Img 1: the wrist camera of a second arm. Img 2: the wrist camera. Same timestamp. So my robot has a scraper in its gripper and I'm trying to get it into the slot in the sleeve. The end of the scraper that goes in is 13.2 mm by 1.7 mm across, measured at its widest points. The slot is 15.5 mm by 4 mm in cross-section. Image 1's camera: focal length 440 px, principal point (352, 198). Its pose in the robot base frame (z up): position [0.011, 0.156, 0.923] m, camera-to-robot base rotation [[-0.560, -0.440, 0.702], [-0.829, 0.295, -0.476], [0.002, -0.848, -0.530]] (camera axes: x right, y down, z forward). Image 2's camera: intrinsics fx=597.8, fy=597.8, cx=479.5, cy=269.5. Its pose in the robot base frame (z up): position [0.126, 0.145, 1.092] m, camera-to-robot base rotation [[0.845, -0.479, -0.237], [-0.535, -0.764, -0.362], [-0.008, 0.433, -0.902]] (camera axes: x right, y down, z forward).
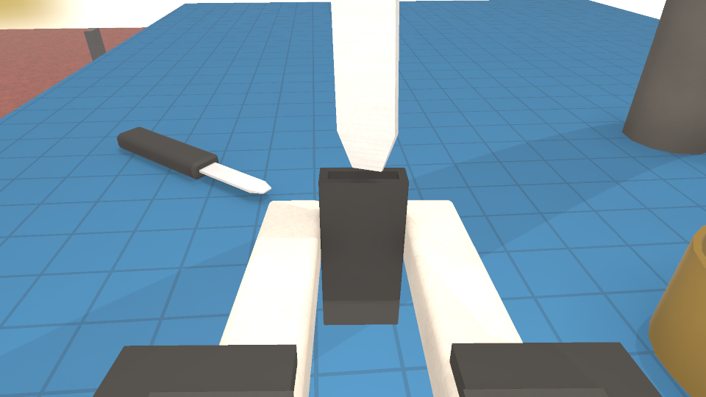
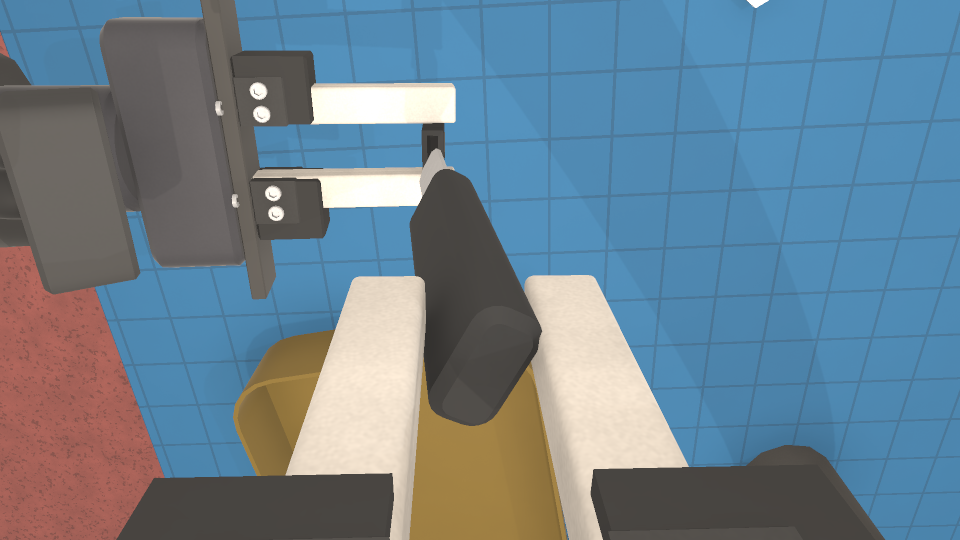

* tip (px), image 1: (367, 169)
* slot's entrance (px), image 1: (363, 175)
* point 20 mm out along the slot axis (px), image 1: (365, 84)
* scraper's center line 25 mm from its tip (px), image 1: (365, 46)
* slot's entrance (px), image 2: (432, 156)
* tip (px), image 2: (428, 160)
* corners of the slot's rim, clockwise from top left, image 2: (426, 135), (437, 135), (438, 177), (427, 177)
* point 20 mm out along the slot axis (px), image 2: (431, 172)
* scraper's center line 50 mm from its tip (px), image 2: (439, 201)
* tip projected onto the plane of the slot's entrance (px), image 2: (428, 159)
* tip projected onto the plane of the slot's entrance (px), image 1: (367, 178)

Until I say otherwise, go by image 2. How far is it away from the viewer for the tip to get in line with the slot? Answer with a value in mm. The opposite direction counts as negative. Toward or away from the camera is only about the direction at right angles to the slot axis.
-1.0

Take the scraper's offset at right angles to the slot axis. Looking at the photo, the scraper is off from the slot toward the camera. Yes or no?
No

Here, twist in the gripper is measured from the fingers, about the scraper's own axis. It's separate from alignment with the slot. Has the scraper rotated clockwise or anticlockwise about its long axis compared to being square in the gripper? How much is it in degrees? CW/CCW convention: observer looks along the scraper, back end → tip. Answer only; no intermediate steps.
clockwise, 28°

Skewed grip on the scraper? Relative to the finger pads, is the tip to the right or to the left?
left

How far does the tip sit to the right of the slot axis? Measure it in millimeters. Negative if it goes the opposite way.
-1.4

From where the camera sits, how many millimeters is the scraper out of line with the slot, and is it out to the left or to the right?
1.4 mm, to the left

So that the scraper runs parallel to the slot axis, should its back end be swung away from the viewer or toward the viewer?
away

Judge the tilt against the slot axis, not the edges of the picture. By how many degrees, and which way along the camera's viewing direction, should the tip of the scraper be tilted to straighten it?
3° toward the camera

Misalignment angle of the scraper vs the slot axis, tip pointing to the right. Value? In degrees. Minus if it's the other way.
-5

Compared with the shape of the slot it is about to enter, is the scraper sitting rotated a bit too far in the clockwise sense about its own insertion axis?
Yes

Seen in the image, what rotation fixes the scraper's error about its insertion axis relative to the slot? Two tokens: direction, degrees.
anticlockwise 28

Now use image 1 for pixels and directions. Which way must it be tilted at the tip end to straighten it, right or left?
left

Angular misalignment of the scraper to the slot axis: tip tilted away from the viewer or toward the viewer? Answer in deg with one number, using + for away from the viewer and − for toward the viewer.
-6
